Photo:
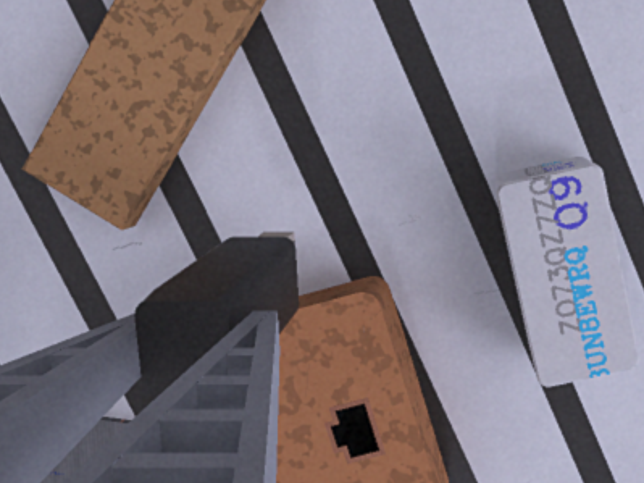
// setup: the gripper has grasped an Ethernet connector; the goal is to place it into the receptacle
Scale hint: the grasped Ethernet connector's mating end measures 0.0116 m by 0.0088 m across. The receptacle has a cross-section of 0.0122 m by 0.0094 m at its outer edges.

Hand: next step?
Tilt the Ethernet connector's tail end 3° toward the top of the picture, pivoting on its leading end. Turn it 15° anticlockwise, as seen from its tail end. Shift the Ethernet connector 14.7 mm to the right and 42.0 mm toward the bottom of the picture. Then slide it straight in.
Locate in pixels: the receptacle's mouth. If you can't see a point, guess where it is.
(357, 430)
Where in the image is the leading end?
(281, 257)
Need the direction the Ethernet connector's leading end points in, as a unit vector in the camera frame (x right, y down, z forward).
[0.00, -0.23, 0.97]
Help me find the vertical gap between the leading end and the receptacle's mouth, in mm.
4.4 mm
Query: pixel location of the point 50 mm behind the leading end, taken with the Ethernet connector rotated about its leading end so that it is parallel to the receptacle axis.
(196, 318)
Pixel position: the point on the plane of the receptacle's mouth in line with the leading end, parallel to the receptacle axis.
(286, 253)
